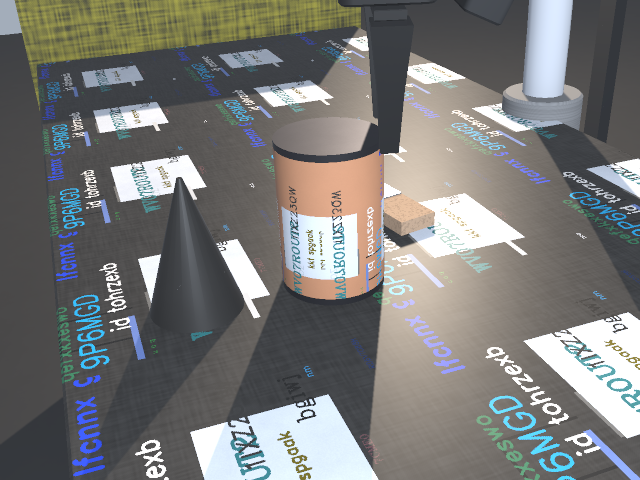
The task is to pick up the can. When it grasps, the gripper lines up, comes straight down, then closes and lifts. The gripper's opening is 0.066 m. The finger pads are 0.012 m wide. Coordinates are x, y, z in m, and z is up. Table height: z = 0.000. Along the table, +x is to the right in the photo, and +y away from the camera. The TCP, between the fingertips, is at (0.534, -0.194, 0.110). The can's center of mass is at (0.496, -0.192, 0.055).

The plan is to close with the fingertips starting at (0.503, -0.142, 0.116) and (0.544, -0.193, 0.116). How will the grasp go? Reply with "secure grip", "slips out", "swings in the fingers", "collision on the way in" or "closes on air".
closes on air
